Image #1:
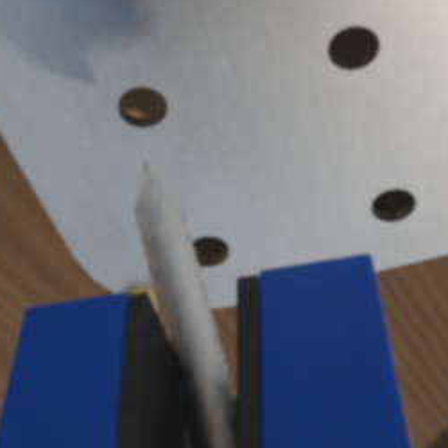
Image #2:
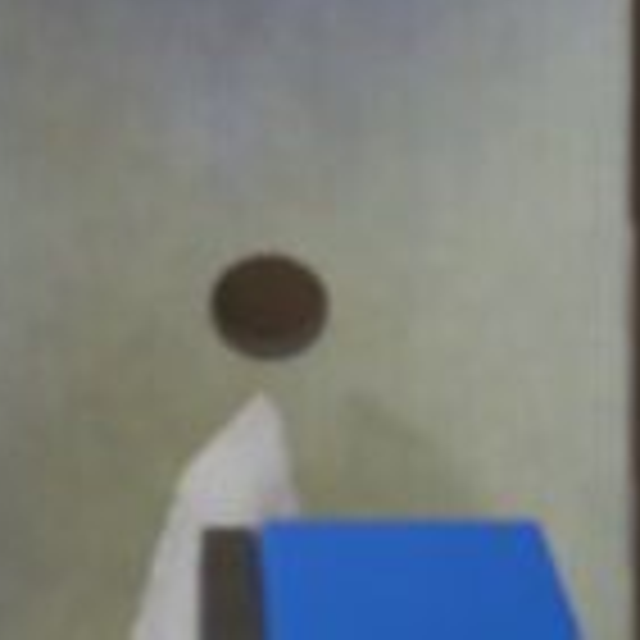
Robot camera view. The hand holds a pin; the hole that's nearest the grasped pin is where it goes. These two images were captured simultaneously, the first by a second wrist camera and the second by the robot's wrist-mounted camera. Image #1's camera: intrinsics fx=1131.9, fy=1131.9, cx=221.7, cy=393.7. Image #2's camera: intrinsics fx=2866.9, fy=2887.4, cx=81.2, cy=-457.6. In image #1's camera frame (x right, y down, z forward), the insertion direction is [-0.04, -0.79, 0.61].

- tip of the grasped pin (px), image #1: [146, 163]
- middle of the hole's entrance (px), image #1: [142, 107]
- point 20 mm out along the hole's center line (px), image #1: [142, 236]
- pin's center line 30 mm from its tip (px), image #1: [201, 374]
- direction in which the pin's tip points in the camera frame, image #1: [-0.20, -0.75, 0.63]
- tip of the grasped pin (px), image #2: [266, 401]
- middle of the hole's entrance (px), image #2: [269, 307]
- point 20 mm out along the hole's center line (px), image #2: [274, 582]
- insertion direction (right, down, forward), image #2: [0.05, -0.28, 0.96]
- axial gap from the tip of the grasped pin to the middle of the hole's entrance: 9 mm
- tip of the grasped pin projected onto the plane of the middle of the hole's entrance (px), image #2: [264, 295]
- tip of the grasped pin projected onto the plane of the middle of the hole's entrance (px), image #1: [146, 111]
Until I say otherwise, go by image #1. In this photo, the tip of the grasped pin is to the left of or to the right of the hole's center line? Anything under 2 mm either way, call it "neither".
neither
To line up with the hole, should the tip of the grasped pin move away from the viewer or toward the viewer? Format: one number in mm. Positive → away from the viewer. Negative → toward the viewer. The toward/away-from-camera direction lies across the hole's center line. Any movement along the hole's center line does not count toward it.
-1
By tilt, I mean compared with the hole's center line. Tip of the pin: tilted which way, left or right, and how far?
9° to the left
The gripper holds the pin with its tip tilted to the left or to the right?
The tip is tilted to the left.
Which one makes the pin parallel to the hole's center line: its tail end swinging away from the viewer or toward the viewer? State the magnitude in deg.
away, 3°
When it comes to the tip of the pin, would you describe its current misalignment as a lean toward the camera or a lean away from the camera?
Away
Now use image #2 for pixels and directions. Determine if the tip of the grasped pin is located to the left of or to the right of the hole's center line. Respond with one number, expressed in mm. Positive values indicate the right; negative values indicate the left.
0
